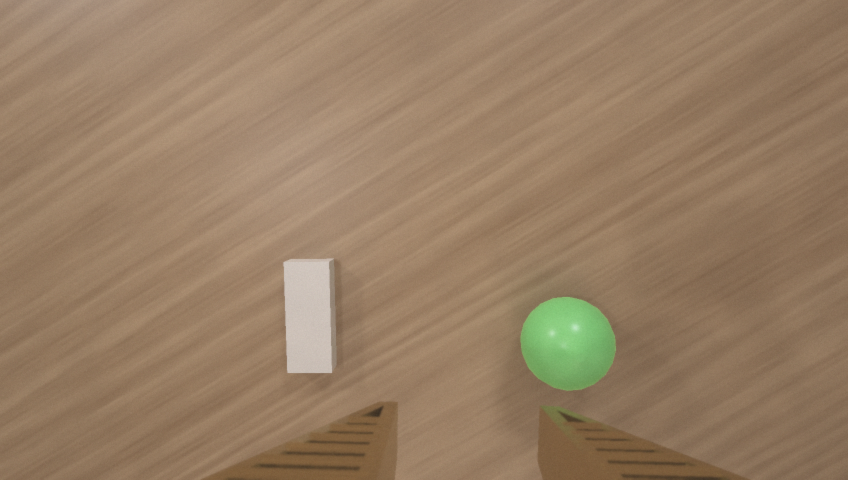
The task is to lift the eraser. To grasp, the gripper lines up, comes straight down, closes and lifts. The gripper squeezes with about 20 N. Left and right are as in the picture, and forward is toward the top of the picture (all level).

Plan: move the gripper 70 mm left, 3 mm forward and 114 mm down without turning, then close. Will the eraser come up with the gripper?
Yes.
